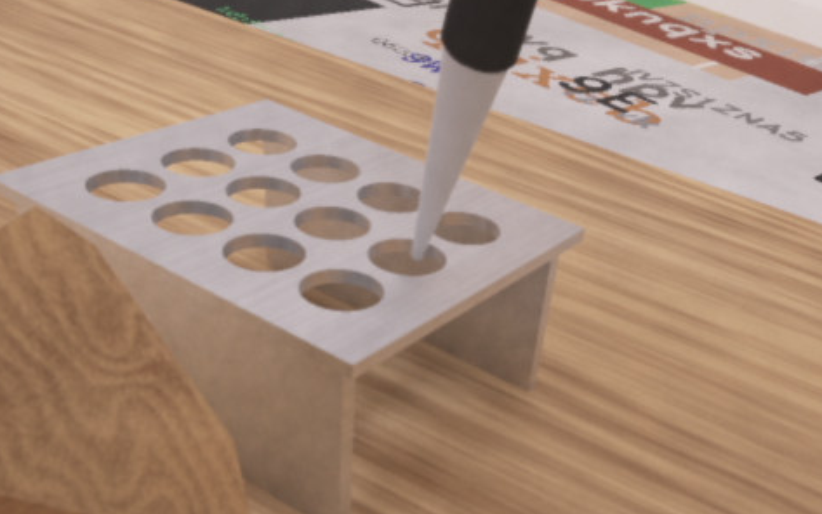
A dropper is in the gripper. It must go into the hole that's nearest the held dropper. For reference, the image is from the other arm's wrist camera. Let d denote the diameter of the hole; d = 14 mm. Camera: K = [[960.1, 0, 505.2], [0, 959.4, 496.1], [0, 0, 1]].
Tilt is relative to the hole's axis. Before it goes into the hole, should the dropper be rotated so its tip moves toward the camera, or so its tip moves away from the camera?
It should be rotated so its tip moves toward the camera.
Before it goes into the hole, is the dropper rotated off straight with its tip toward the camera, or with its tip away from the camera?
It's rotated with its tip away from the camera.
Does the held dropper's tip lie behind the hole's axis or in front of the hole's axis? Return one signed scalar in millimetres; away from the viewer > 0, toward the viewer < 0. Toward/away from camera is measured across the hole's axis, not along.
-1.0
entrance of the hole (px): [407, 256]
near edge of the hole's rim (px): [405, 275]
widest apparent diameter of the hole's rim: 80 px
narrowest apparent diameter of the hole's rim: 37 px
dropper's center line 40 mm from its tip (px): [480, 42]
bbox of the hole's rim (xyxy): [367, 238, 446, 275]
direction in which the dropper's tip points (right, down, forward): [-0.30, 0.59, 0.75]
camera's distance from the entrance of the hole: 17.6 cm
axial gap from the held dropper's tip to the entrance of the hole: 0.7 mm
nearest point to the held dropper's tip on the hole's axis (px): [407, 253]
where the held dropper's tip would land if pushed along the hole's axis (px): [416, 260]
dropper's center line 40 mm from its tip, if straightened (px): [435, 11]
